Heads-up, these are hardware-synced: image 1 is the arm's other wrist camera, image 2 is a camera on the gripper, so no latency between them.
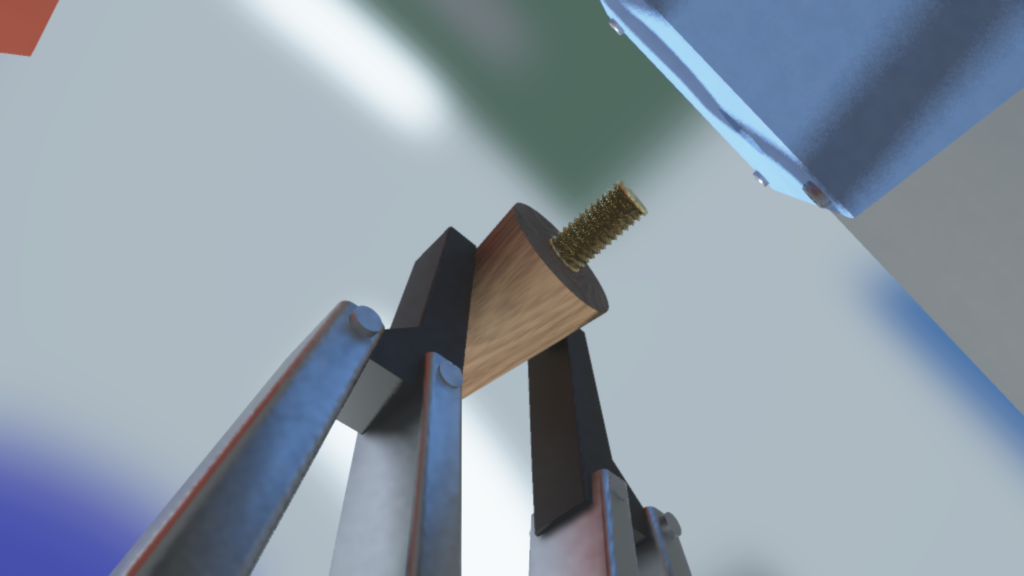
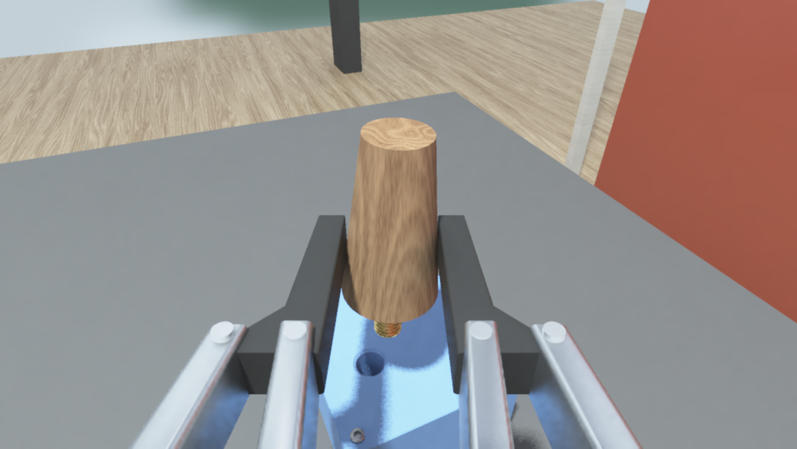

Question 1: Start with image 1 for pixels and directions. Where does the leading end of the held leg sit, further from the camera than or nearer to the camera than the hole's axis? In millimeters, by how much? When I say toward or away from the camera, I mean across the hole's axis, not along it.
6.2 mm nearer
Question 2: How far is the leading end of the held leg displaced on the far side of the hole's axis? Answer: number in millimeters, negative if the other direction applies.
-6.2
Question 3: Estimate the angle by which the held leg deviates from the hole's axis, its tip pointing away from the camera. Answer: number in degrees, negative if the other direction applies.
1
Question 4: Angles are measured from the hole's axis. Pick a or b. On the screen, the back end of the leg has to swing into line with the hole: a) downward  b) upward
a
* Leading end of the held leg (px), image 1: [634, 195]
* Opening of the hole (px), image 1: [740, 131]
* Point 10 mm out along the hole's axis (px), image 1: [702, 165]
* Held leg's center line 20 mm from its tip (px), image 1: [564, 255]
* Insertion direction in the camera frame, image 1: [0.68, -0.64, -0.34]
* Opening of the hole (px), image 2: [370, 362]
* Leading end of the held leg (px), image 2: [387, 327]
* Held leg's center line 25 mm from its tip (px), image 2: [390, 275]
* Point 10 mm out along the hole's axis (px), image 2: [369, 345]
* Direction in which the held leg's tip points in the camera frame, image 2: [-0.05, 0.80, 0.59]
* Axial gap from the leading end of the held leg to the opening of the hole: 24.1 mm
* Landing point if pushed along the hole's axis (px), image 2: [388, 369]
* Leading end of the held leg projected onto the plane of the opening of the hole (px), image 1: [725, 111]
